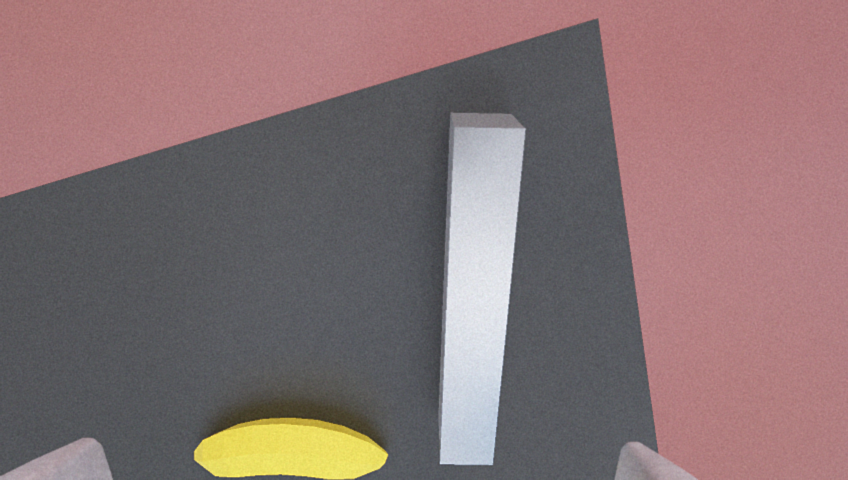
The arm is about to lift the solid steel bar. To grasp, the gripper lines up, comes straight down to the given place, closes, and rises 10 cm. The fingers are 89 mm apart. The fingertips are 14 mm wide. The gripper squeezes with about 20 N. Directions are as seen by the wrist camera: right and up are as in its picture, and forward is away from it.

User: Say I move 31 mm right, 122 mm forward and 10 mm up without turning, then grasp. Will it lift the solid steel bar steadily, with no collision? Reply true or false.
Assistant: true

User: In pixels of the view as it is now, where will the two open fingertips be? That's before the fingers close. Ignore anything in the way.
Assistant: (366, 311) and (579, 313)

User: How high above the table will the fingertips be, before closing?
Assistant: 24 mm
